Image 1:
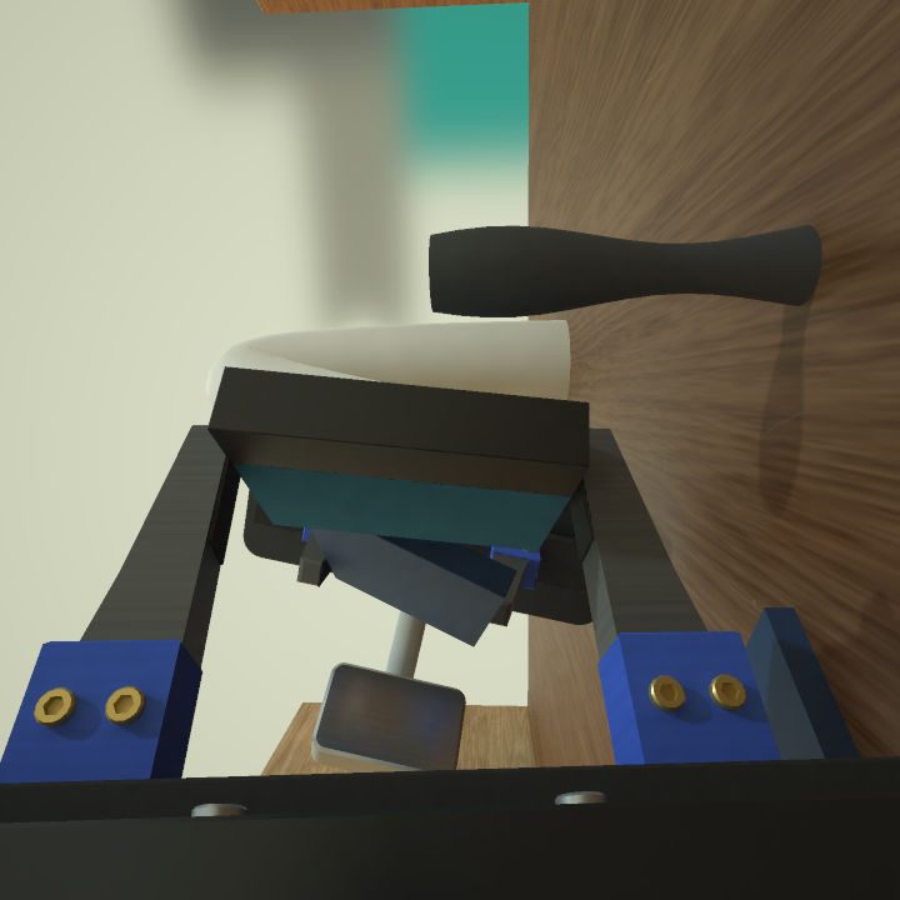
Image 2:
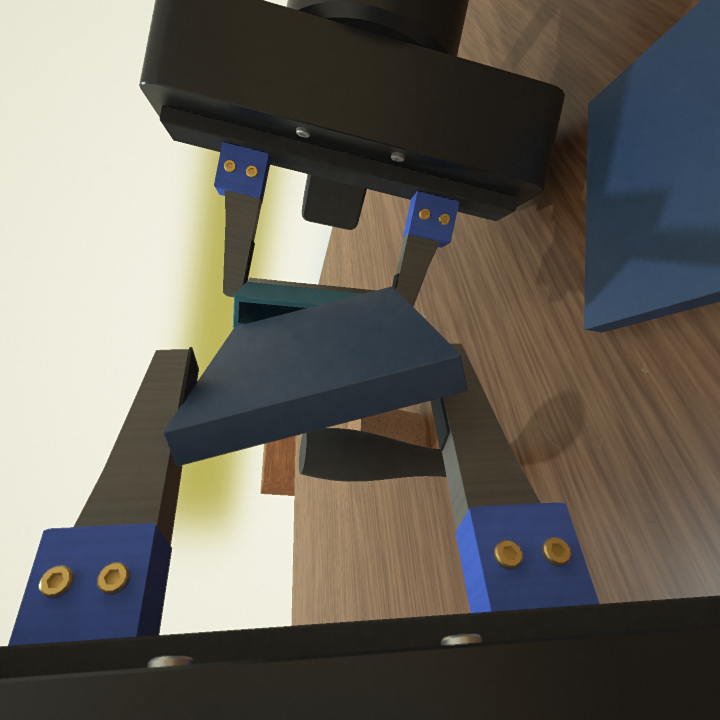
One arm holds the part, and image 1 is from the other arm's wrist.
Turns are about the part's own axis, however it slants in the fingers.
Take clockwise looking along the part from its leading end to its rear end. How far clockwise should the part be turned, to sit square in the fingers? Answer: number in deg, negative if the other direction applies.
-14
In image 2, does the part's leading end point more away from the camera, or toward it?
away
